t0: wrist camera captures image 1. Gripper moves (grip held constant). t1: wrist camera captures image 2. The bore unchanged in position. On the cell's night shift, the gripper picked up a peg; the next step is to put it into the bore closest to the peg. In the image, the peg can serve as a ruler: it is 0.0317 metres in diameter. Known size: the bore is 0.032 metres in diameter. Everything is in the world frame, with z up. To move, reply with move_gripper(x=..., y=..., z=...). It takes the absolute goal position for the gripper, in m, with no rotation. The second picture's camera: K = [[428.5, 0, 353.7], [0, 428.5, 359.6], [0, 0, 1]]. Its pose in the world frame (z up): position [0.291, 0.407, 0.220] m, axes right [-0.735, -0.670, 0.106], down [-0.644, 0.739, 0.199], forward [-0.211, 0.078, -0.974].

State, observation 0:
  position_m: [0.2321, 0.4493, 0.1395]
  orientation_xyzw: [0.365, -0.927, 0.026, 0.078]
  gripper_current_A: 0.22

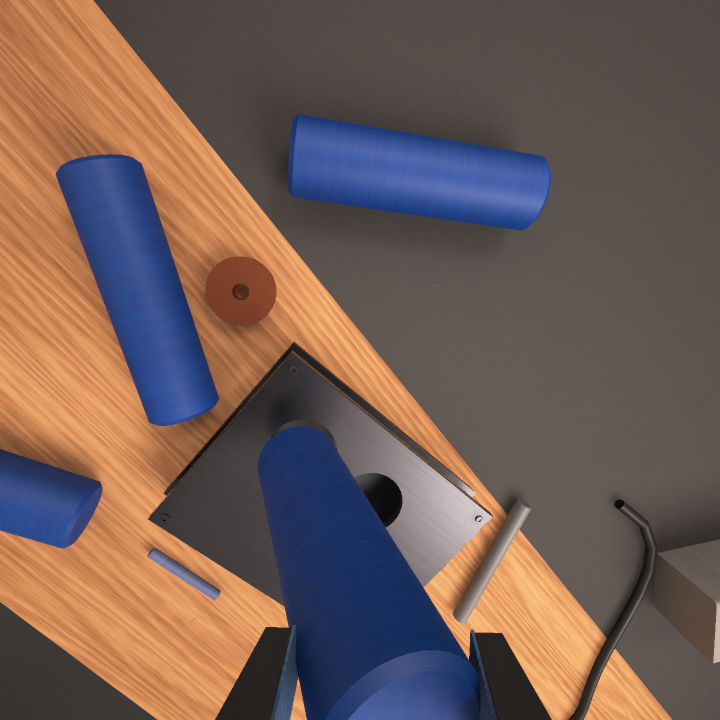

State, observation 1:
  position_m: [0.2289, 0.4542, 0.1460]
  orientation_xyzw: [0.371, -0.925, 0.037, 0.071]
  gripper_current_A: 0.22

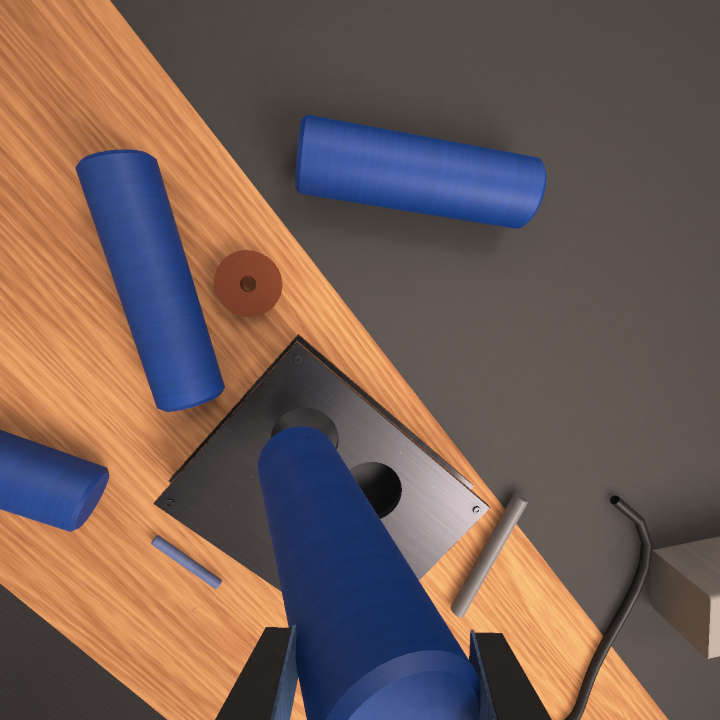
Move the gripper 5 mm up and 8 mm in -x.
move_gripper(x=0.2209, y=0.4542, z=0.1510)
